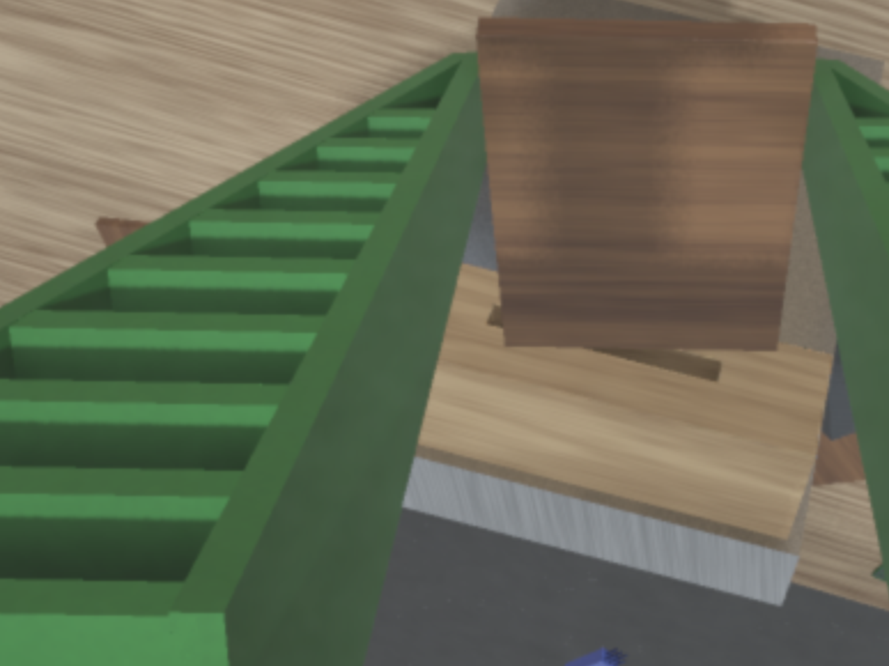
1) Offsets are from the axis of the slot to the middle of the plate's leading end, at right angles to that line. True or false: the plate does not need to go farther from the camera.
False
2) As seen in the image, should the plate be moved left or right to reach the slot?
Left
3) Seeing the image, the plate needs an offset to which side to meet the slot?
The left
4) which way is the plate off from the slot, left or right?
right
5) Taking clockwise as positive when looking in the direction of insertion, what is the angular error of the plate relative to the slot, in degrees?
-12.2°
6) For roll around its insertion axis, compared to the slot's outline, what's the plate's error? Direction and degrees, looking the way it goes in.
Counterclockwise 12.2°
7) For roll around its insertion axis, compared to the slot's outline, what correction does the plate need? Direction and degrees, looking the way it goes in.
Clockwise 12.2°
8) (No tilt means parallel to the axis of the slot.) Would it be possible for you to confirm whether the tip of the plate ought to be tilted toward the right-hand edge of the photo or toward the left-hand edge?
It ought to be tilted toward the left-hand edge.
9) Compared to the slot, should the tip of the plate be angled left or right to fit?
Left.
